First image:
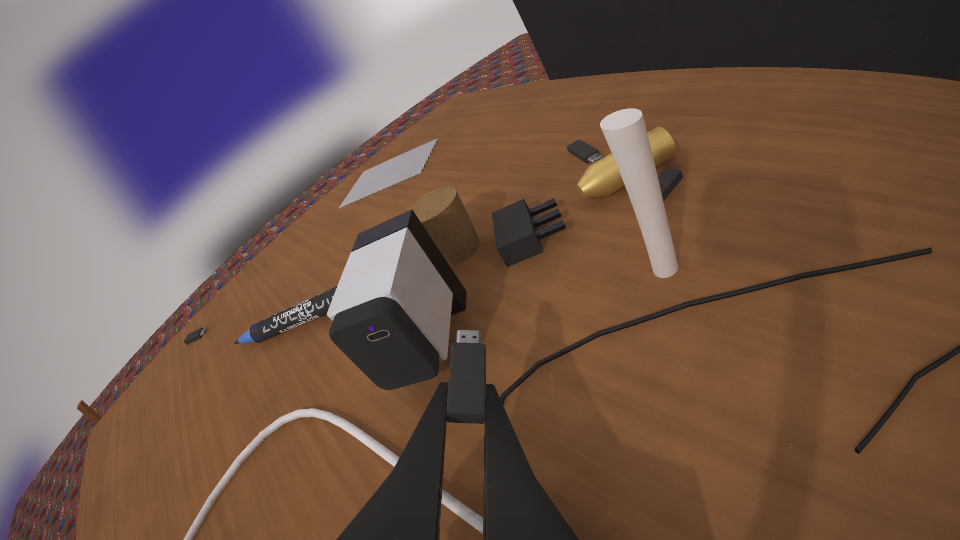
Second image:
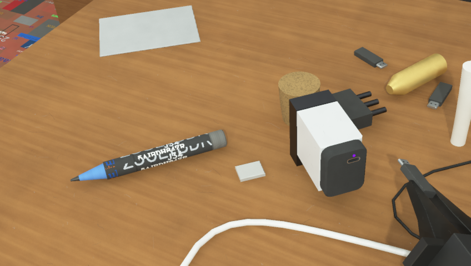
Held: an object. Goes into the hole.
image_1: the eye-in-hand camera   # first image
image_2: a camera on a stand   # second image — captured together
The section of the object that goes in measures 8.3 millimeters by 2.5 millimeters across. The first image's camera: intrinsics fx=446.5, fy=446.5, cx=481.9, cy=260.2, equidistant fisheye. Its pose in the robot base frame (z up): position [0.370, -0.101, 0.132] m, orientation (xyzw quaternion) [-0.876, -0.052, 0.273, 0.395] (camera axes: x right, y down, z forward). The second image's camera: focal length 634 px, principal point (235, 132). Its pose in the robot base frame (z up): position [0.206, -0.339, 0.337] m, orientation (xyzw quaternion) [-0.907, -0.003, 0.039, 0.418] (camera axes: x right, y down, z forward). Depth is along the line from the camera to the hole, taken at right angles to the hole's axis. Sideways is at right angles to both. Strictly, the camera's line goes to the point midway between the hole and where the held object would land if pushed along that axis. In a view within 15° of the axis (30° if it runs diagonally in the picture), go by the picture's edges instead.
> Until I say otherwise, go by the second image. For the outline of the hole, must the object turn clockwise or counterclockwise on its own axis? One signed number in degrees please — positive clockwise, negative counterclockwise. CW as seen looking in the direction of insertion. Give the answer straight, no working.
-29
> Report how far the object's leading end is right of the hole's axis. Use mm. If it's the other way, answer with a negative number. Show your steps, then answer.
Tip at (402, 160), hole at (353, 160)
Gap along the axis ≈ 5.5 mm
Pushed straight in, it lands at (398, 155)
Its miss has a component of 39.0 px right
Scale that way ≈ 1.5 px/mm
Offset = 39.0 / 1.5 = 26.0 mm
=> 26.0
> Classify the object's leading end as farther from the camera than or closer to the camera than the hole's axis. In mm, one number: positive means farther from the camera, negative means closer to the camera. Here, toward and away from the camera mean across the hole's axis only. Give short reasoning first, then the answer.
The second image: tip at (402, 160), hole at (353, 160)
The first image: tip at (469, 332), hole at (378, 335)
Let g be the gap along the axis, d the offset away from the second image's camera, and s the offset to the right in the second image
s ≈ 26.0 mm
In the second image it looks 18.1 mm out along the axis: 0.76 g + 0.65 d - 0.03 s = 18.1
In the first image it looks 29.1 mm across the axis (right is positive): 0.96 d + 0.28 s = 29.1
Solving: g = 5.4 mm, d = 22.7 mm
=> 22.7
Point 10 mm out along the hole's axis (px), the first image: (373, 356)
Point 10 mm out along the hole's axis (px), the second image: (360, 169)
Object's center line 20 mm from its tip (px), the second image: (417, 179)
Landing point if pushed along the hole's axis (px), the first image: (469, 320)
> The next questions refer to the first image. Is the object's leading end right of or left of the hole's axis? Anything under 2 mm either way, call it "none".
Right
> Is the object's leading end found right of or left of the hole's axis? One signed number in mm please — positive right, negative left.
31.2
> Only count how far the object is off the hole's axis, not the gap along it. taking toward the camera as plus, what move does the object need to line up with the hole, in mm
-14.7 mm
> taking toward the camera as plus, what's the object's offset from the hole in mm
+14.7 mm
